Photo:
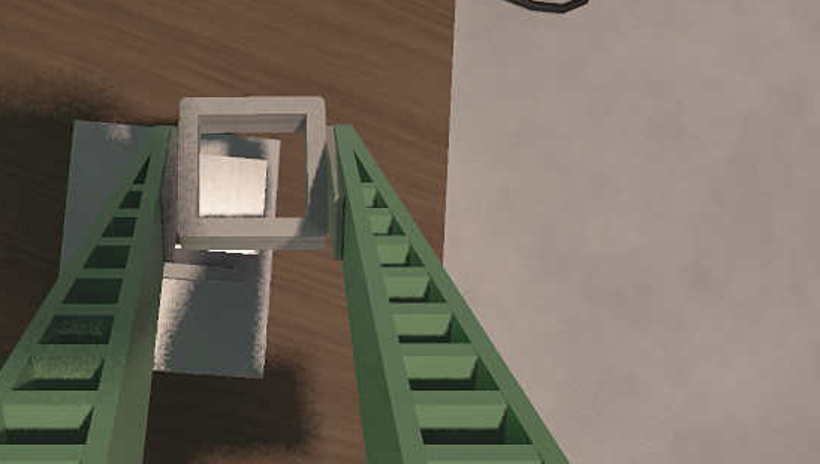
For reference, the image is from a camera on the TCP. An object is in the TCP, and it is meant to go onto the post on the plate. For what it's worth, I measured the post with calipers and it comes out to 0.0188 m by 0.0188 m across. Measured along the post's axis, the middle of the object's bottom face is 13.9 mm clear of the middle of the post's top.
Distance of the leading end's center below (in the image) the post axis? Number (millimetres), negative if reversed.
-2.5
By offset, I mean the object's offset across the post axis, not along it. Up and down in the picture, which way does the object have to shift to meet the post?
Down
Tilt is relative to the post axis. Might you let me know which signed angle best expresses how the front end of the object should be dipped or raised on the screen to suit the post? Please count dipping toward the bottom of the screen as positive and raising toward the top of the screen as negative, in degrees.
-12°
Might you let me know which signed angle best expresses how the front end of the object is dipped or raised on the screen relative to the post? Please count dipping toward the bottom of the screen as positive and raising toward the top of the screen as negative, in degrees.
+12°
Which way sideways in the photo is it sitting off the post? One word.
right
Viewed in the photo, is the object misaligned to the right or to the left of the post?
Right
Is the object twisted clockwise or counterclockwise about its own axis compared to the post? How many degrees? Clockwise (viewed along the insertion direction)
Counterclockwise, 4°
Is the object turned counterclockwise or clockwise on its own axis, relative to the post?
Counterclockwise
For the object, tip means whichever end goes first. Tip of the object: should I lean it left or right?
Left.
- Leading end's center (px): [252, 181]
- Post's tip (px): [216, 203]
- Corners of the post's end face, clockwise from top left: [173, 151], [267, 160], [260, 254], [165, 246]
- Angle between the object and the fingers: 47°
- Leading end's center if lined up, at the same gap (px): [225, 195]
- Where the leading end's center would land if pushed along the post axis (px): [242, 190]
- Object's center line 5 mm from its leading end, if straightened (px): [256, 178]
